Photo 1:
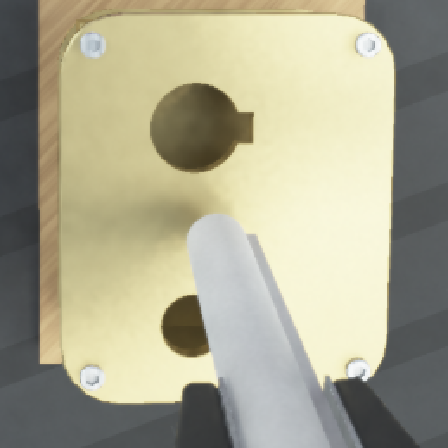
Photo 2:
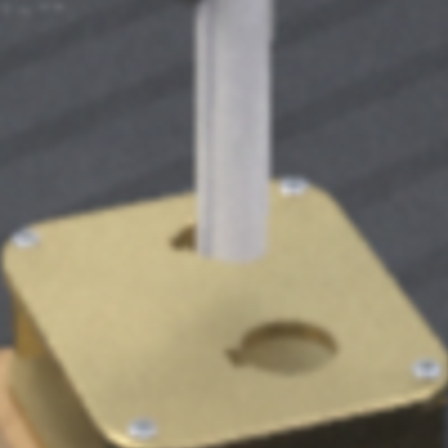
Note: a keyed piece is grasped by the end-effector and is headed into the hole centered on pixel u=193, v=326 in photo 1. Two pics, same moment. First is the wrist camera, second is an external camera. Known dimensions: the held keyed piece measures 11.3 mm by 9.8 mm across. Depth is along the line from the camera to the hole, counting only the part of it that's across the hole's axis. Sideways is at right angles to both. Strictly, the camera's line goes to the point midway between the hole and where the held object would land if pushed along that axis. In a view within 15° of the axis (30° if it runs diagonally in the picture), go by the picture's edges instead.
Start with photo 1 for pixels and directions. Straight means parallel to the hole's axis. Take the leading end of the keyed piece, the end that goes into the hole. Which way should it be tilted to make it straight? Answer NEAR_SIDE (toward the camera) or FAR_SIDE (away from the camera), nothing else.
FAR_SIDE
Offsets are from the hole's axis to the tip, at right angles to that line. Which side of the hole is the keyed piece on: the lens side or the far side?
the lens side
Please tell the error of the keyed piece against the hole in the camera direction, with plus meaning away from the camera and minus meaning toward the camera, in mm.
-14.4 mm
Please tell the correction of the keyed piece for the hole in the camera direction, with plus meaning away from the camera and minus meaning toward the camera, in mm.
+14.4 mm
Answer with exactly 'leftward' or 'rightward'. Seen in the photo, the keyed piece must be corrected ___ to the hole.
leftward
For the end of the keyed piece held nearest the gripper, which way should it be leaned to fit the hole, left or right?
right
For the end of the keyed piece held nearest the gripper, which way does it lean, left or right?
left
